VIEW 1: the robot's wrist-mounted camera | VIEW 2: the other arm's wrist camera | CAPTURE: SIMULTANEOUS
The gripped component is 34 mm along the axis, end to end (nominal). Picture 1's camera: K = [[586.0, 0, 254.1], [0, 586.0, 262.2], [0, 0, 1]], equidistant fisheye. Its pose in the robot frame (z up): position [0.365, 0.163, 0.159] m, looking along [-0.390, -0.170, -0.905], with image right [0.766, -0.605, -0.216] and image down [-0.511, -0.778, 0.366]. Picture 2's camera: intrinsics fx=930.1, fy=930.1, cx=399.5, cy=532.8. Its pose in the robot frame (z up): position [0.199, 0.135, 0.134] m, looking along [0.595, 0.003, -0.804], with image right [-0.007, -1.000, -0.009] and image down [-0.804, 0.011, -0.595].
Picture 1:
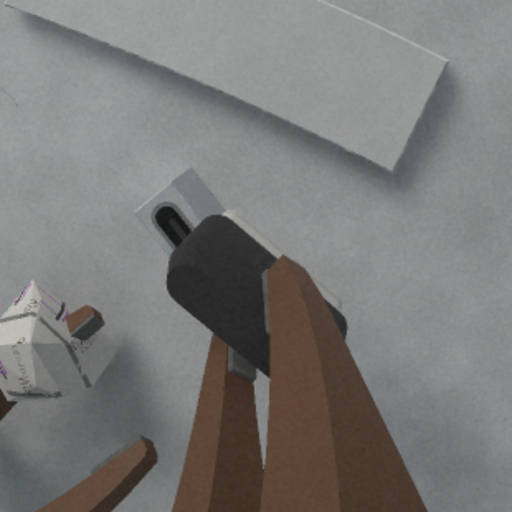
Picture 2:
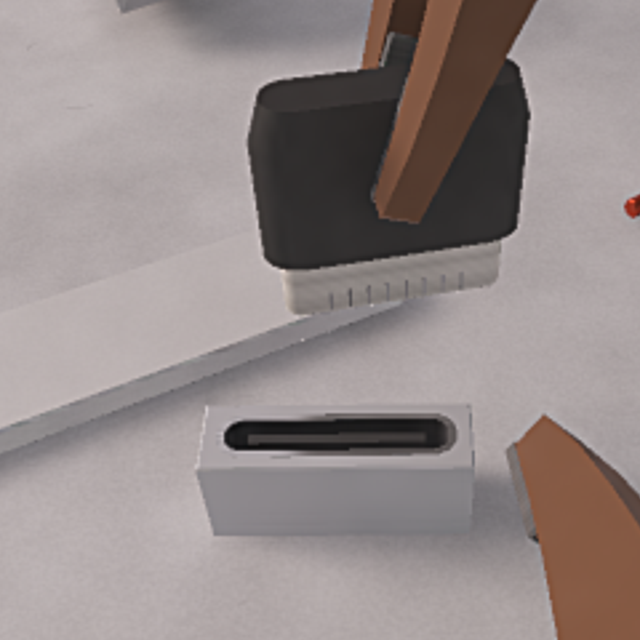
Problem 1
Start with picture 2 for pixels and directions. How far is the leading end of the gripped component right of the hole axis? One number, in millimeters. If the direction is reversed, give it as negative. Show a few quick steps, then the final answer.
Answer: Leading end at [392, 290], hole at [336, 434]
Gap along the axis ≈ 10.8 mm
Pushed straight in, it lands at [393, 341]
Its miss has a component of 61.9 px right
Scale that way ≈ 6.17 px/mm
Offset = 61.9 / 6.17 = 10.0 mm
Answer: 10.0
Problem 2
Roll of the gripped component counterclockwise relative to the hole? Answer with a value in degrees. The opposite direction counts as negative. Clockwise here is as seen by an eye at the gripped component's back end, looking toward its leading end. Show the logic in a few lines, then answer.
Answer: Across its leading end, its midline runs from [286, 306] to [495, 273]
Matched to the hole, that would run from [285, 290] to [500, 289]
So it's rolled about 13° counterclockwise
Answer: 13
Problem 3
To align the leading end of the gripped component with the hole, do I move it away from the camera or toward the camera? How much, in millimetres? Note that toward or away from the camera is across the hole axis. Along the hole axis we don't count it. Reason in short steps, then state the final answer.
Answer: Picture 2: leading end at [392, 290], hole at [336, 434]
Picture 1: leading end at [281, 263], hole at [202, 262]
Let g be the gap along the axis, d the offset away from picture 2's camera, and s the offset to the right in picture 2
s ≈ 10.0 mm
In picture 2 it looks 22.1 mm out along the axis: 0.68 g + 0.73 d - 0.04 s = 22.1
In picture 1 it looks -11.1 mm out along the axis: 0.47 g - 0.87 d + 0.17 s = -11.1
Solving: g = 10.9 mm, d = 20.6 mm
Answer: 20.6 mm toward
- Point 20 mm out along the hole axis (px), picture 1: [176, 295]
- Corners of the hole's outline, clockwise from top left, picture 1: [151, 216], [169, 202], [253, 309], [235, 320]
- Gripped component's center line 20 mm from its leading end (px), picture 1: [263, 301]
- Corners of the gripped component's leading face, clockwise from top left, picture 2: [283, 294], [490, 262], [501, 285], [289, 318]
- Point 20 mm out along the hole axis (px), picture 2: [327, 336]
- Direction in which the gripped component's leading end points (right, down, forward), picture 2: [0.00, 0.59, 0.81]
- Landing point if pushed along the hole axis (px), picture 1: [289, 247]
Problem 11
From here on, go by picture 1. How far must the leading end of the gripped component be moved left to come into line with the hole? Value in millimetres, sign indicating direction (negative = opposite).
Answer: 22.2
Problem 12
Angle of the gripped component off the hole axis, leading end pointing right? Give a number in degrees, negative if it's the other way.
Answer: 0
